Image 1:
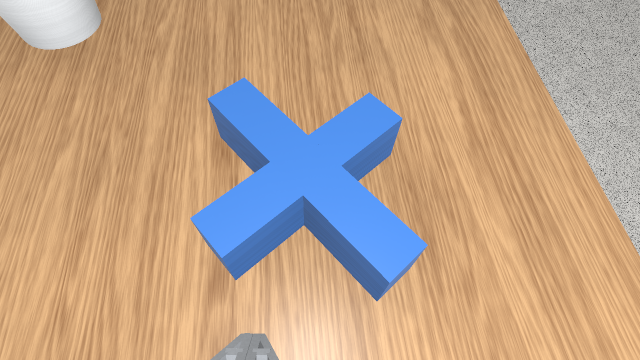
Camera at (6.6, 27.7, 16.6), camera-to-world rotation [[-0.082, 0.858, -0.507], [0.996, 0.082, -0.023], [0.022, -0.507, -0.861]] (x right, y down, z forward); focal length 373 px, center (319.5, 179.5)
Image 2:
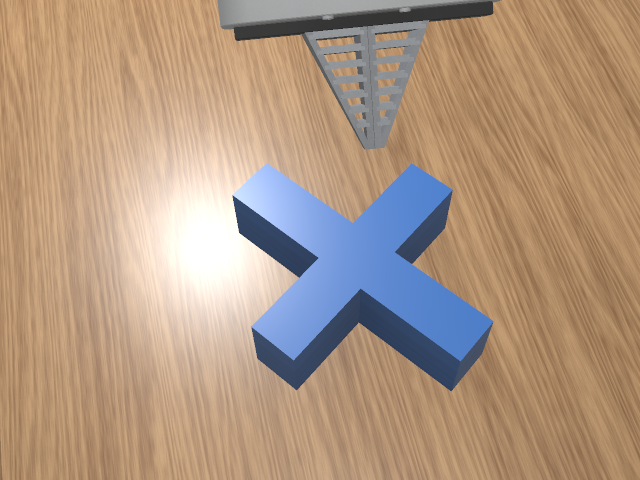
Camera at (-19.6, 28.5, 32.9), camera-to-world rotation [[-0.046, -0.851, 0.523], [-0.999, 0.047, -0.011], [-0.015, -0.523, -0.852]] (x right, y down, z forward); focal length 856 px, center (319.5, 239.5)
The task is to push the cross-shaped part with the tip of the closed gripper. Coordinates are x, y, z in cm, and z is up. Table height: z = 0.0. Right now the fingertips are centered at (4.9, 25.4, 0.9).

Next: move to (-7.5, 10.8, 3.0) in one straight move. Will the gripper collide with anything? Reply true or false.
false
